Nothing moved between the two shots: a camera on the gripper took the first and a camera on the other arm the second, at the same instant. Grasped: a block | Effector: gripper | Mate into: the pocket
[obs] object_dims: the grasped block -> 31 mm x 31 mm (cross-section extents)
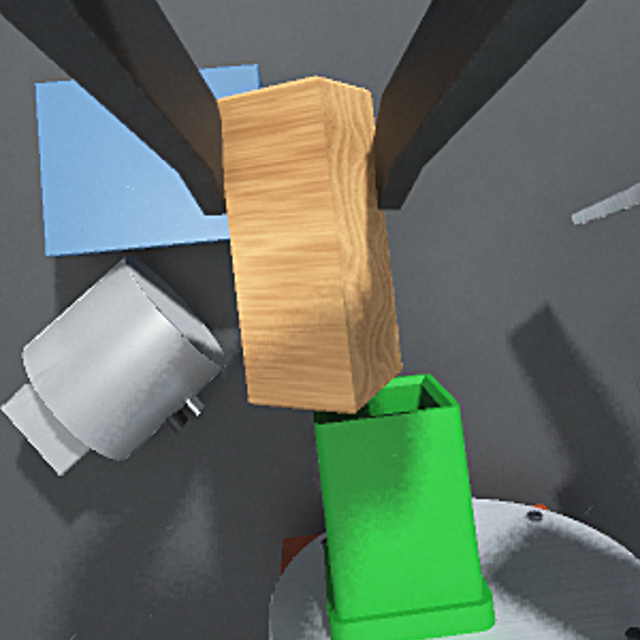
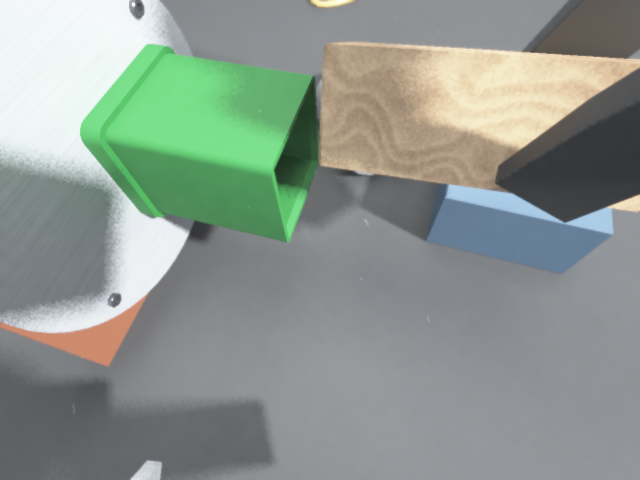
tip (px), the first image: x=328, y=388
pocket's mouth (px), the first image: x=378, y=396
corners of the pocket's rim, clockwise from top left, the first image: x=323, y=389, x=420, y=377, x=444, y=404, x=327, y=419
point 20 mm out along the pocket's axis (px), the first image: x=370, y=328
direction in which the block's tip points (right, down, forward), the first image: [0.11, 0.99, 0.01]
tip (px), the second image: x=335, y=100
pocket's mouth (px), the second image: x=300, y=164
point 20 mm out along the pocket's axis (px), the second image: x=361, y=176
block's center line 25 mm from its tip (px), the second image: x=419, y=109
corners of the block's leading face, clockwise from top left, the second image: x=323, y=47, x=350, y=45, x=343, y=137, x=318, y=160
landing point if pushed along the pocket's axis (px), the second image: x=310, y=96
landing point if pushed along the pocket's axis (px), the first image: x=332, y=417

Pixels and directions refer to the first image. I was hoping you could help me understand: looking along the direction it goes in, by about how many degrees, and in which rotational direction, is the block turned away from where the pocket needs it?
30.9° clockwise

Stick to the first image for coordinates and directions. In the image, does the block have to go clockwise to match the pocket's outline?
No.

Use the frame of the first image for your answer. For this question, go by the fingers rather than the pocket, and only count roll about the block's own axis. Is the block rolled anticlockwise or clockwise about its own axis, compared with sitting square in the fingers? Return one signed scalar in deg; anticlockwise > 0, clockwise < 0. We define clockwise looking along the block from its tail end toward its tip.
-30.5

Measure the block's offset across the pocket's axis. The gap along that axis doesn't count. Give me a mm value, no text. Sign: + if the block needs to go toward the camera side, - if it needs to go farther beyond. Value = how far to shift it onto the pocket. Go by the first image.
-16

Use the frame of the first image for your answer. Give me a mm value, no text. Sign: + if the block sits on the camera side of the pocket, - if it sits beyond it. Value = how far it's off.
16

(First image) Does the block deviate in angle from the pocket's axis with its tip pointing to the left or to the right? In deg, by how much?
left, 0.4°

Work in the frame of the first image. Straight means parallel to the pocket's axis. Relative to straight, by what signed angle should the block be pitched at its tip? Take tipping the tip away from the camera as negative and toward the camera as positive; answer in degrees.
+4.4°

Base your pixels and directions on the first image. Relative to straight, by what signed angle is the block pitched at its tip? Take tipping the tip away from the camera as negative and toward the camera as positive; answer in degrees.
-4.4°

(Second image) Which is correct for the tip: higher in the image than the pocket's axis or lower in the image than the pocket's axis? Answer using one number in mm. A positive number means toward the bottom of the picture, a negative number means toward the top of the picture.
-21

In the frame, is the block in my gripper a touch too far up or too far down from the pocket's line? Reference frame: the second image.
up

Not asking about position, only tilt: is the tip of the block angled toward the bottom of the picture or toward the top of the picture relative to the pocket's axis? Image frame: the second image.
down

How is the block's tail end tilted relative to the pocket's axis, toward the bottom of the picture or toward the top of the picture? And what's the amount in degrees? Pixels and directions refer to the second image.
up, 3.0°
